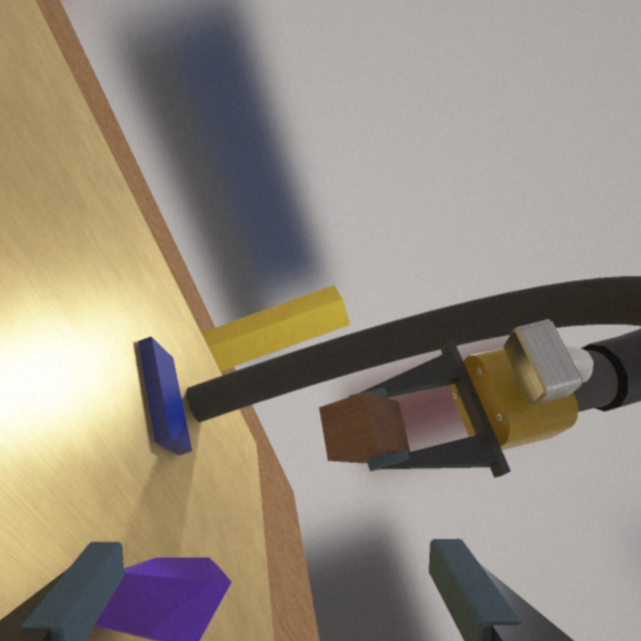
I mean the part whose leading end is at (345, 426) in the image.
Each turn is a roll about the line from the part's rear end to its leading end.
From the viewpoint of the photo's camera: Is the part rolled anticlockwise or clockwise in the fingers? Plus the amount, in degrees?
clockwise, 7°
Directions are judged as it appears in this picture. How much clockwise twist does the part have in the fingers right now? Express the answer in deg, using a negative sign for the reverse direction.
7
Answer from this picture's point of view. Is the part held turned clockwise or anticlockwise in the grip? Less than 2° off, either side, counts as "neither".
clockwise
